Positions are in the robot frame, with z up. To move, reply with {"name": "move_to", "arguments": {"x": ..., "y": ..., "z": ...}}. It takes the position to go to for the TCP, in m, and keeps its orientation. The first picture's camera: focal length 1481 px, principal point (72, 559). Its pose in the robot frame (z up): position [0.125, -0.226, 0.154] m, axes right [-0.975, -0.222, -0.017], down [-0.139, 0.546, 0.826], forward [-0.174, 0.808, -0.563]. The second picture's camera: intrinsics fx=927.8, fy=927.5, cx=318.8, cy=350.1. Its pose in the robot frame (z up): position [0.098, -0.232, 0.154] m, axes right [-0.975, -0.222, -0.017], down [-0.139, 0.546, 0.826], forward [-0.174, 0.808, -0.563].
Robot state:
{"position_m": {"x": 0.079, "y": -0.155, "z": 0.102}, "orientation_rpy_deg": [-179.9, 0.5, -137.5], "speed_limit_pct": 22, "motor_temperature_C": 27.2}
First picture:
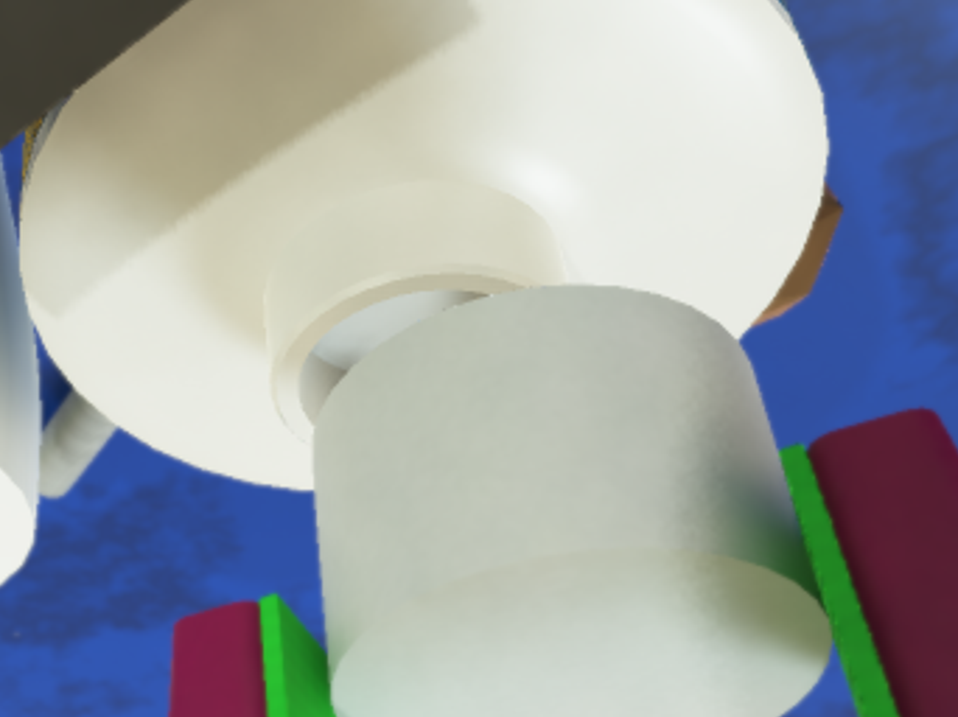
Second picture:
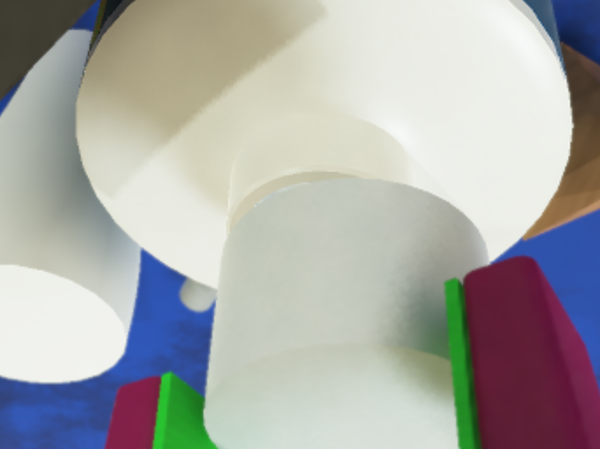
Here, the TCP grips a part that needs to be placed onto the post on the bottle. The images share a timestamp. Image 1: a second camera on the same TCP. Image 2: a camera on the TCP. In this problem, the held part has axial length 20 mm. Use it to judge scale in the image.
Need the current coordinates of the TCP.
{"x": 0.079, "y": -0.155, "z": 0.102}
